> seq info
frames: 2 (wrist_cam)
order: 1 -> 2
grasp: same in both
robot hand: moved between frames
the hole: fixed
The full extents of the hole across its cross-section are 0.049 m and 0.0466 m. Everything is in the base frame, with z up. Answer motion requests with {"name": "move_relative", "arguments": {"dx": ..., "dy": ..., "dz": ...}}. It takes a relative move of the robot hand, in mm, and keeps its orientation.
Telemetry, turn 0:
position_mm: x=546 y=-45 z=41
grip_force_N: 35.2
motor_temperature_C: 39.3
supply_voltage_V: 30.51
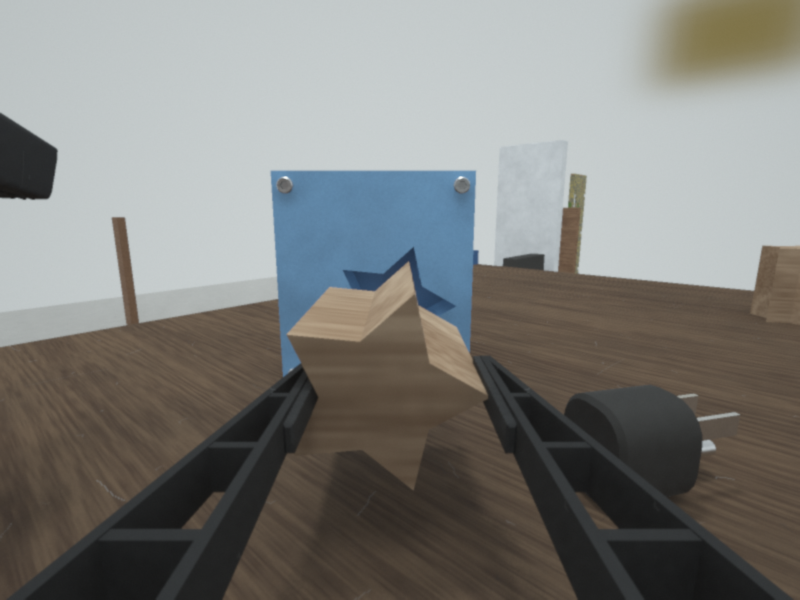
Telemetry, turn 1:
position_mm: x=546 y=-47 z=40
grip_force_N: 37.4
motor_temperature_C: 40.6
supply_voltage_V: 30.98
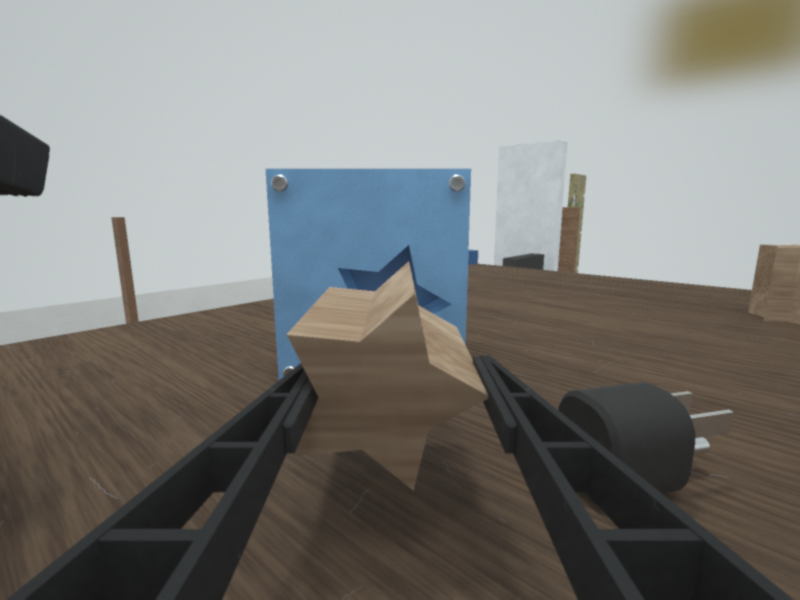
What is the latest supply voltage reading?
30.98 V

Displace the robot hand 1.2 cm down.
{"name": "move_relative", "arguments": {"dx": 0, "dy": 0, "dz": -12}}

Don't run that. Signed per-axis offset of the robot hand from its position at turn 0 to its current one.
x=0 y=-2 z=-1
